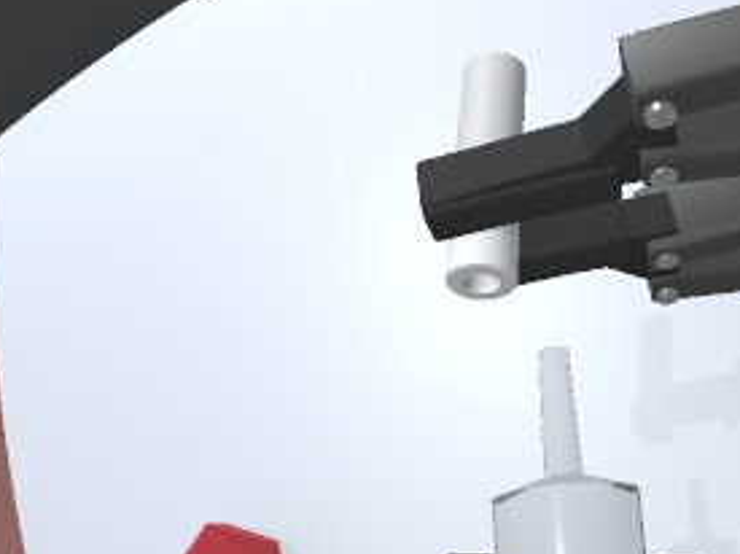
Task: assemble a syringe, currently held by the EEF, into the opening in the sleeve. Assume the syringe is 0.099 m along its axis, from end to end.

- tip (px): (553, 350)
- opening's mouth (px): (481, 283)
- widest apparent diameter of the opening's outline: 38 px
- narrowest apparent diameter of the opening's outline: 18 px
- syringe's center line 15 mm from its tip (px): (560, 443)
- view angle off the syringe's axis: 72°
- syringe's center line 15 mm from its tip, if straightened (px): (552, 440)
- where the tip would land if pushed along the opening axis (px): (554, 272)
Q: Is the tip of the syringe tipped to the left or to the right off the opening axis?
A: left
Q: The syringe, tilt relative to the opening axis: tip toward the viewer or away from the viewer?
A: toward
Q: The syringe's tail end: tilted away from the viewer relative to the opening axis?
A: yes
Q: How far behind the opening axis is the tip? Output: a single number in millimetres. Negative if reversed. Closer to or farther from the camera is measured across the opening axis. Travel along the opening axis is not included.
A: -4
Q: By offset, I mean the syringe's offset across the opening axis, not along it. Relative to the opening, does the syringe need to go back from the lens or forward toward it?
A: Back from the lens, 4 mm.
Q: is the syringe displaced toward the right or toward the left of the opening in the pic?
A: toward the right
